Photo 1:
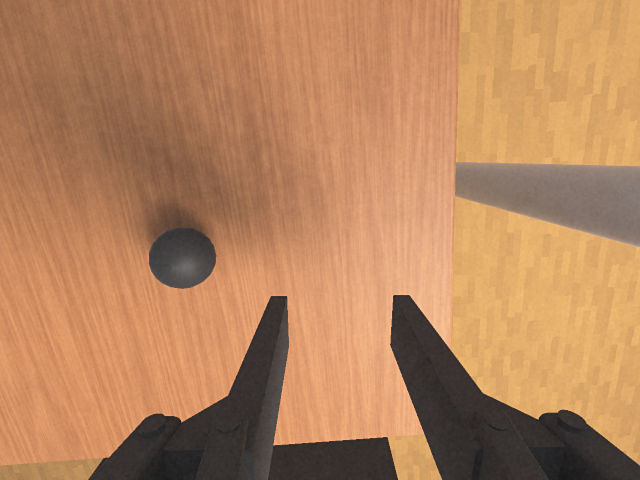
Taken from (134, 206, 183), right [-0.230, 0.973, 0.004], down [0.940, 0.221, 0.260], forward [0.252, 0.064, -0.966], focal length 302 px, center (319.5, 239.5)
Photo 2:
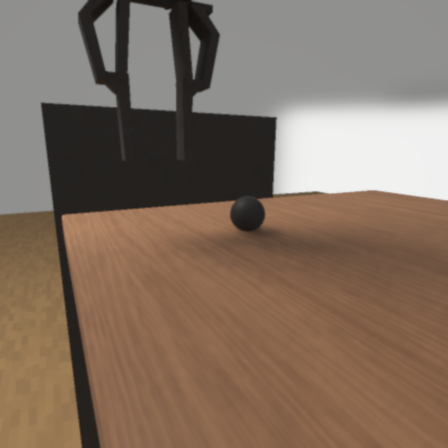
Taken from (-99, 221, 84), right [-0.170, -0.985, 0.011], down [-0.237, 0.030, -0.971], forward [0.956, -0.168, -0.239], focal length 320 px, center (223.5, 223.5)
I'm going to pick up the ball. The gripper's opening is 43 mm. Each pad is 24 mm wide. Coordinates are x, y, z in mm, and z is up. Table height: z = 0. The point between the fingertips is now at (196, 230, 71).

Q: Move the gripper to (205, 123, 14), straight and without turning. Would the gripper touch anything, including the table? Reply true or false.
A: true
